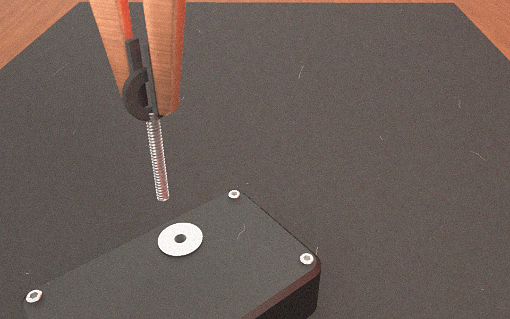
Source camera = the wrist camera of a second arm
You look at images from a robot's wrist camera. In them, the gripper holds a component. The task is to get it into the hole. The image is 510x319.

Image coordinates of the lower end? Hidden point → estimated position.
(163, 198)
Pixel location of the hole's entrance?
(180, 238)
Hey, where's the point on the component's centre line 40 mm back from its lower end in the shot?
(146, 73)
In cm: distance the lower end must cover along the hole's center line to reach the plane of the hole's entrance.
2.18 cm
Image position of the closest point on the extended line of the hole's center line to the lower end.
(172, 191)
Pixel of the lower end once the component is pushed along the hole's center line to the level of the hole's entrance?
(172, 245)
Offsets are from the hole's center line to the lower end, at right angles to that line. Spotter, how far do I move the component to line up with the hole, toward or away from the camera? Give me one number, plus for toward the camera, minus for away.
-2.6 mm
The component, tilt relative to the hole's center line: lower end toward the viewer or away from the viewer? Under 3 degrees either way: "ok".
toward
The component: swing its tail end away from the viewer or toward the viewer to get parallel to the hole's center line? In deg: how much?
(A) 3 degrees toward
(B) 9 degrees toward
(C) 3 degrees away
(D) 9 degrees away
B
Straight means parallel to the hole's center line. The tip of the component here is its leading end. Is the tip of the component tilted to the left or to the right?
The tip is tilted to the left.
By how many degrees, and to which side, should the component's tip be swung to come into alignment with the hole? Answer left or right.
2 degrees, right
